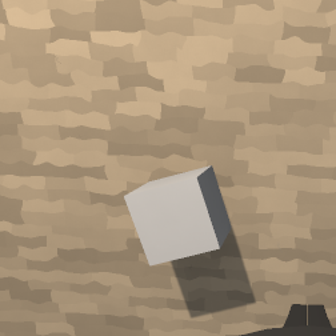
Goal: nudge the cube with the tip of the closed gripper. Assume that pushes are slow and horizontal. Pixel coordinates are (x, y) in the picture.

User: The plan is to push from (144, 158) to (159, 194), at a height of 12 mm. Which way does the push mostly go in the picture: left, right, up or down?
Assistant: down

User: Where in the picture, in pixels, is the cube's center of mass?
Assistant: (182, 213)

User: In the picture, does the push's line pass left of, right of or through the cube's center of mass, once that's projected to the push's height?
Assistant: Left of it

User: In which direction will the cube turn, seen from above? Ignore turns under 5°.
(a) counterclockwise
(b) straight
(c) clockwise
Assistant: a
